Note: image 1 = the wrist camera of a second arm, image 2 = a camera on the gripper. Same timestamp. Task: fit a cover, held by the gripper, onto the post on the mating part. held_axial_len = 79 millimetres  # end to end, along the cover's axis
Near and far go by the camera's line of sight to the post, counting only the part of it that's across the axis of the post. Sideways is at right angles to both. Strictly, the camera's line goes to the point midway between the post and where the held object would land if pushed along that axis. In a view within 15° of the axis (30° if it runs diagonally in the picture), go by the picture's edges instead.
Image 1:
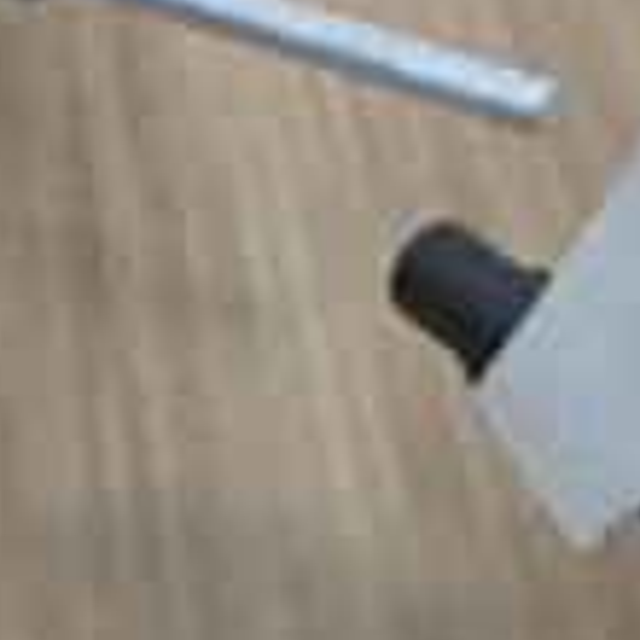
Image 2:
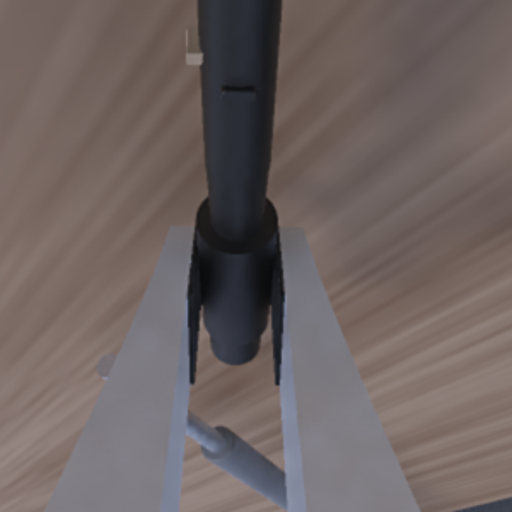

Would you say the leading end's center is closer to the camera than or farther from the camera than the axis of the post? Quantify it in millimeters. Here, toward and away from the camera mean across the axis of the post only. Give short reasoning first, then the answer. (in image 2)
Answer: Image 2: leading end at [235, 343], post at [107, 365]
Image 1: leading end at [428, 266], post at [549, 112]
Let g be the gap along the axis, d the offset away from image 2's camera, and s the offset downward in image 2
s ≈ -18.8 mm
In image 2 it looks -16.3 mm out along the axis: 0.63 g + 0.77 d + 0.08 s = -16.3
In image 1 it looks -6.0 mm out along the axis: 0.95 g + 0.32 d + 0.06 s = -6.0
Solving: g = 1.9 mm, d = -20.7 mm
So: 20.7 mm closer

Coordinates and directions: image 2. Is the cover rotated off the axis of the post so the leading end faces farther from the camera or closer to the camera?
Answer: Farther

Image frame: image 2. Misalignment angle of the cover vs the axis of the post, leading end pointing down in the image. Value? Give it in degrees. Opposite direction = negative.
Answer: 16
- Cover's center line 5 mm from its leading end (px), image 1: [467, 295]
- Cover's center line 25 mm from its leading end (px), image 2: [236, 272]
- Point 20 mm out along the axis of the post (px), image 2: [48, 323]
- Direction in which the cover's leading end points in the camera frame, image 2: [-0.01, 0.48, 0.88]
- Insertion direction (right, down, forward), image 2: [0.37, 0.43, 0.82]
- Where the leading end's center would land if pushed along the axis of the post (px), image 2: [239, 346]
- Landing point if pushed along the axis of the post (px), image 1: [409, 260]

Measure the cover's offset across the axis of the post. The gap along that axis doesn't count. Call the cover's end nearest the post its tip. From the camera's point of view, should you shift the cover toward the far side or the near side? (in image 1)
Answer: The far side

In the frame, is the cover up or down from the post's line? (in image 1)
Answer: It's down from the line in the frame.
